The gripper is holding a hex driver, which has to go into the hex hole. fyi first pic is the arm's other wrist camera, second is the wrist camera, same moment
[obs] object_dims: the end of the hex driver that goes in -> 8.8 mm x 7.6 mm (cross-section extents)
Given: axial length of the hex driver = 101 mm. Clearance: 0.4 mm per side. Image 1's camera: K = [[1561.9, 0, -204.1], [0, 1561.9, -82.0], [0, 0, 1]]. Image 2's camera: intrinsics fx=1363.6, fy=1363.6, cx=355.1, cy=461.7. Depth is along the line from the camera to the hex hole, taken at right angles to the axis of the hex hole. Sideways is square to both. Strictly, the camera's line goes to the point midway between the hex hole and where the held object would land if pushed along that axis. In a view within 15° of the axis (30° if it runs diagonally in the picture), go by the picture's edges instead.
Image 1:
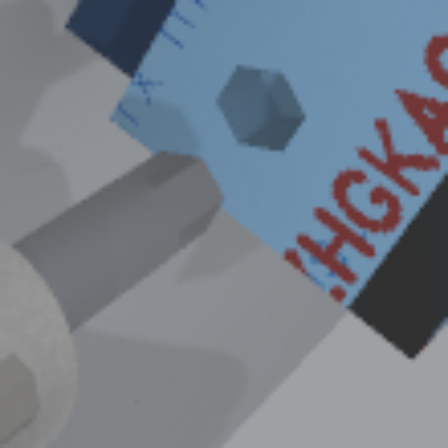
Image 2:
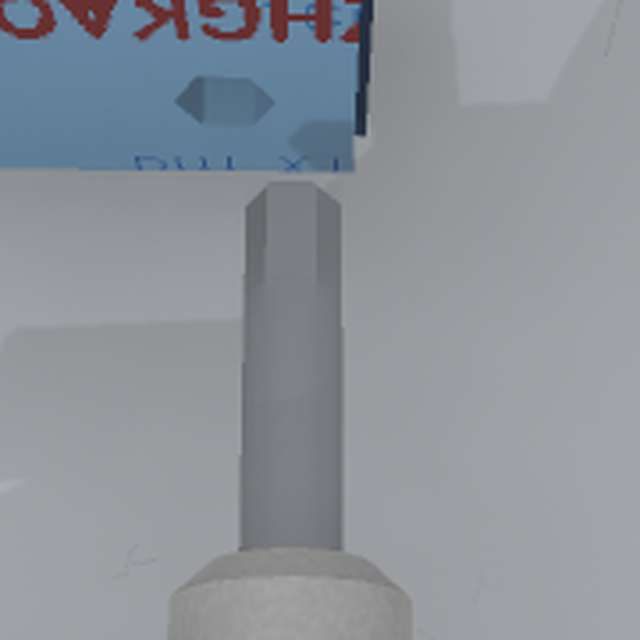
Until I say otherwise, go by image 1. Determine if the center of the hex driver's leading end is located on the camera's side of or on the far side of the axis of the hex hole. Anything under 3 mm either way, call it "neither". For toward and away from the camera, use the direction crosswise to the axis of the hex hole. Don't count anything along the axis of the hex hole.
Far side

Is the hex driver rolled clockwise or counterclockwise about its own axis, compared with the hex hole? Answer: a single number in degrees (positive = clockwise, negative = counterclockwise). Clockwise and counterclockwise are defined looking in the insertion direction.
-2

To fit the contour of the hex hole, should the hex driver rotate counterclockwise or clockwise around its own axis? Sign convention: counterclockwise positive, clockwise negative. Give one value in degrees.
-2
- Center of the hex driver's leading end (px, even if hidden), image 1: (185, 189)
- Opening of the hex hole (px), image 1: (260, 108)
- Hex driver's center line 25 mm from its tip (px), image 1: (51, 281)
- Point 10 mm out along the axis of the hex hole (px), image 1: (215, 137)
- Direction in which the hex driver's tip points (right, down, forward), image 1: [0.65, -0.20, 0.73]
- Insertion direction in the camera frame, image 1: [0.65, -0.19, 0.73]
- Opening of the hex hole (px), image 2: (225, 102)
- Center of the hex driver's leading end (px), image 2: (293, 200)
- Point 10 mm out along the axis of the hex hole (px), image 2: (222, 197)
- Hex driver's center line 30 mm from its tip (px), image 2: (291, 515)
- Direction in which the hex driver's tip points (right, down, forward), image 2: [-0.01, -0.95, 0.30]
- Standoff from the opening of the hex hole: 10 mm
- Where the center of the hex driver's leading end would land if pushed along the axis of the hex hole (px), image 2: (294, 101)
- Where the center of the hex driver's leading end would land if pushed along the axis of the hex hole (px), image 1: (233, 157)

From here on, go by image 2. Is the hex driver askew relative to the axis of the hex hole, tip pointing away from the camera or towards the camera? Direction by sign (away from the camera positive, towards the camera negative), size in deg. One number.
0
